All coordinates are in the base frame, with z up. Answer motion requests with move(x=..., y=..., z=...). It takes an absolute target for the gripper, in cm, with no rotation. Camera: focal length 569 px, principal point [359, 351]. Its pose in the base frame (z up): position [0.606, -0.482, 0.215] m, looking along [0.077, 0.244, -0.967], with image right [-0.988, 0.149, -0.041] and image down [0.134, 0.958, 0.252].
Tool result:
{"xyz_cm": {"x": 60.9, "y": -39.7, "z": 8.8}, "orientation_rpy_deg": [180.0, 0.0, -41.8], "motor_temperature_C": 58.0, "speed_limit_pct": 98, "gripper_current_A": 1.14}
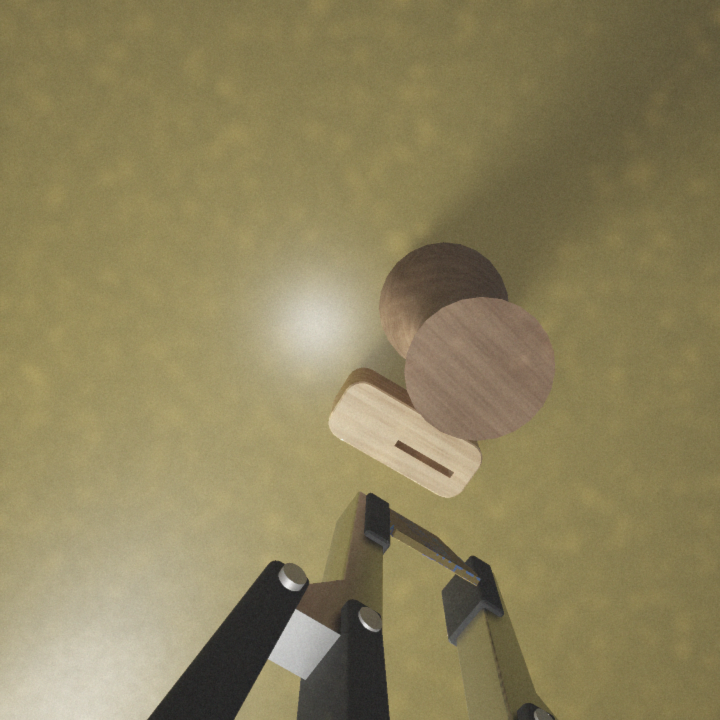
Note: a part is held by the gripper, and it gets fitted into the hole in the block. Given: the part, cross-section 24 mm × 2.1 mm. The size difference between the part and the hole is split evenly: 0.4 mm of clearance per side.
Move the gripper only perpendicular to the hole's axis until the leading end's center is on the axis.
move(x=60.0, y=-39.0, z=8.8)
